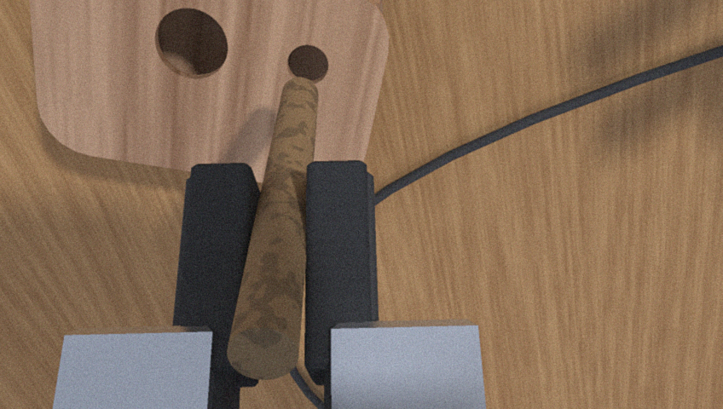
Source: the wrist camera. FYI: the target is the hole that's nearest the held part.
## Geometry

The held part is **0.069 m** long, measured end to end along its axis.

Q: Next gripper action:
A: It's lined up and straight, so push it straight in.

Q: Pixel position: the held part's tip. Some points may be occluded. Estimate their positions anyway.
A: x=300, y=94

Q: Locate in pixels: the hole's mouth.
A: x=307, y=65

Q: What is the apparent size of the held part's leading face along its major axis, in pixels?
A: 37

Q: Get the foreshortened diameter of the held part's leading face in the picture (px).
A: 34

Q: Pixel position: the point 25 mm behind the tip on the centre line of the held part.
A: x=291, y=153

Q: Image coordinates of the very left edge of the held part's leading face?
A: x=281, y=91

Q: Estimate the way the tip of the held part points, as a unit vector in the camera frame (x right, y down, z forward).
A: [-0.03, -0.52, 0.85]

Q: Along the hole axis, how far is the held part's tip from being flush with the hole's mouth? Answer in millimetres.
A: 19 mm

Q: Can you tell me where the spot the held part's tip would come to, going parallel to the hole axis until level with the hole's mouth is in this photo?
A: x=305, y=62
